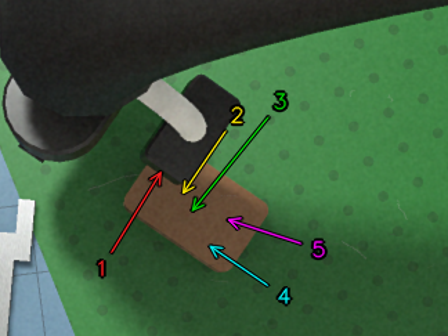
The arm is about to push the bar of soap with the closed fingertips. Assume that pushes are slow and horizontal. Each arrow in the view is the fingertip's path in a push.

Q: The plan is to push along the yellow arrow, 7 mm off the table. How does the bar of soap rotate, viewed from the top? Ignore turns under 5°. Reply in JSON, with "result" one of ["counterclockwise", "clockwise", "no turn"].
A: {"result": "counterclockwise"}

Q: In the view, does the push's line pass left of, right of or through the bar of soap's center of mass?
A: Left of it

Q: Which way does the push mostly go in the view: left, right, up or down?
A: down
